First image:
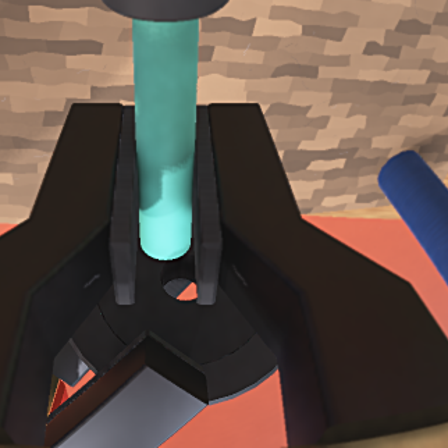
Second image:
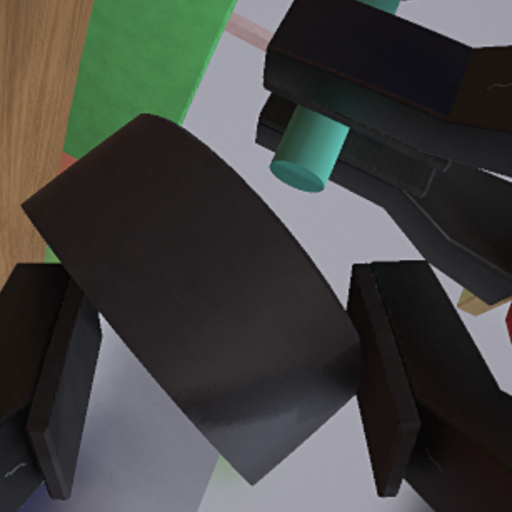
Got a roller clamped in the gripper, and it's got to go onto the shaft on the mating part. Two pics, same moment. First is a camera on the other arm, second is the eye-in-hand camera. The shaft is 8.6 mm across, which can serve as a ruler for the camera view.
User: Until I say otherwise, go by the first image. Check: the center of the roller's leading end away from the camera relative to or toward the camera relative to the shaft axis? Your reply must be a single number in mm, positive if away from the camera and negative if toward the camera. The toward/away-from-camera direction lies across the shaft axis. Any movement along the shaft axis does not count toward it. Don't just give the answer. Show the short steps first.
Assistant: The first image: leading end at (185, 276), shaft at (165, 241)
The second image: leading end at (246, 254), shaft at (296, 177)
Let g be the gap along the axis, d the offset away from the first image's camera, and s the offset to the right in the first image
s ≈ 3.6 mm
In the first image it looks 6.9 mm out along the axis: 0.68 g - 0.74 d + 0.02 s = 6.9
In the second image it looks 13.1 mm out along the axis: 0.92 g + 0.03 d + 0.38 s = 13.1
Solving: g = 12.7 mm, d = 2.4 mm
Final answer: 2.4
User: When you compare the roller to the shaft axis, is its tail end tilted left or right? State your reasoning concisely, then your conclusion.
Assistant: Leading end at (185, 276)
20 mm back along its center line: (180, 297)
If it were straight, that would be at (182, 332)
The difference has a component of 2.6 px left
At about 4.55 px/mm, that's 2.6 / 4.55 = 0.6 mm
Its tail end leans asin(0.6 / 20) = 2° that way, so its leading end points right
Final answer: left
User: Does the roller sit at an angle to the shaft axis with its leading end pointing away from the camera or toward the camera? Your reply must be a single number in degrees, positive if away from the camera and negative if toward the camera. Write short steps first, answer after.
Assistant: Leading end at (185, 276)
20 mm back along its center line: (180, 297)
If it were straight, that would be at (182, 332)
The difference has a component of 30.6 px away from the camera
At about 3.61 px/mm, that's 30.6 / 3.61 = 8.5 mm
Its tail end leans asin(8.5 / 20) = 25° that way, so its leading end points toward the camera
Final answer: -25
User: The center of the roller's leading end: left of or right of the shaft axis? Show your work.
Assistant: Leading end at (185, 276), shaft at (165, 241)
Gap along the axis ≈ 12.6 mm
Pushed straight on, it lands at (186, 231)
Its miss has a component of 21.2 px right
Scale that way ≈ 5.82 px/mm
Offset = 21.2 / 5.82 = 3.6 mm
Final answer: right
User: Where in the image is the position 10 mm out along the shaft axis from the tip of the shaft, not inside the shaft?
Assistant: (165, 277)
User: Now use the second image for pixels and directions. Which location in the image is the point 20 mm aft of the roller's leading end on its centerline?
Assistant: (139, 343)
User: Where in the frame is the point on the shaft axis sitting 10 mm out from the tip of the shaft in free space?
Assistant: (269, 237)
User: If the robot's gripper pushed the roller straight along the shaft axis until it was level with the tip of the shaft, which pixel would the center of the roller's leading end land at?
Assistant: (280, 180)
